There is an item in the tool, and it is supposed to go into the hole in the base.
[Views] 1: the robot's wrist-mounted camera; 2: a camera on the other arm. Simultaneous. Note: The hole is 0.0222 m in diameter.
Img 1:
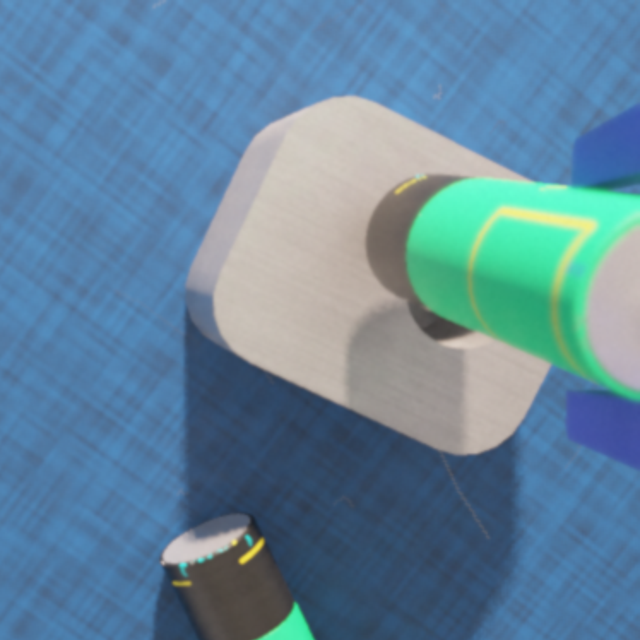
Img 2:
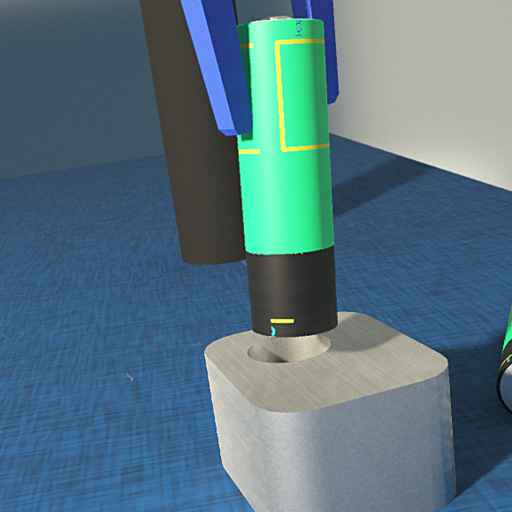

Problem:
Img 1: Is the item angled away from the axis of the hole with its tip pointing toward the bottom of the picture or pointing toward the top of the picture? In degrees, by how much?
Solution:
5° up
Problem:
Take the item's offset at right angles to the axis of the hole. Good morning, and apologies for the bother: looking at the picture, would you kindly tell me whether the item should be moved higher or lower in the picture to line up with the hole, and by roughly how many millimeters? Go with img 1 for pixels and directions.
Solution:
Lower, by 7.3 mm
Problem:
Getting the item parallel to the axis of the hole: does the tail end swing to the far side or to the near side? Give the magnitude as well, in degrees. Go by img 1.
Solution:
1° to the near side
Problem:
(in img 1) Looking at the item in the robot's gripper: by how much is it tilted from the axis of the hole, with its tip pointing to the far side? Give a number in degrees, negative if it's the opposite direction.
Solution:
-1
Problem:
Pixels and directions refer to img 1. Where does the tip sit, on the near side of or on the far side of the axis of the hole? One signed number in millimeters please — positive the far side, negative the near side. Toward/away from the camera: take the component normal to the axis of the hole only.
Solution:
-11.6
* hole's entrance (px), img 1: (467, 285)
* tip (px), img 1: (427, 238)
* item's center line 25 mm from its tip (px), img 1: (491, 255)
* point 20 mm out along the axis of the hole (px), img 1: (518, 290)
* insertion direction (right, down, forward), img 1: [-0.06, -0.15, 0.99]
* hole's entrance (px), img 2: (289, 347)
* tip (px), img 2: (294, 327)
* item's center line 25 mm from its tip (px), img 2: (288, 224)
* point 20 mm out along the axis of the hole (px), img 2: (279, 274)
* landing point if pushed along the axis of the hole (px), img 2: (299, 364)
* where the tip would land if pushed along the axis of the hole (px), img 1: (406, 238)
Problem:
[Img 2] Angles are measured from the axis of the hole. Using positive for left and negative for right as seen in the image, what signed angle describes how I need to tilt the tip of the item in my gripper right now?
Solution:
-4°
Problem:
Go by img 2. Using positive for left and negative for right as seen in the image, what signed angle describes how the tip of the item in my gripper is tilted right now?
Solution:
4°
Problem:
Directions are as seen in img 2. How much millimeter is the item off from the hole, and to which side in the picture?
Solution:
2.0 mm to the right
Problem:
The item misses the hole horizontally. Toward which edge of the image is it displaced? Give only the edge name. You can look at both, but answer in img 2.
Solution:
right
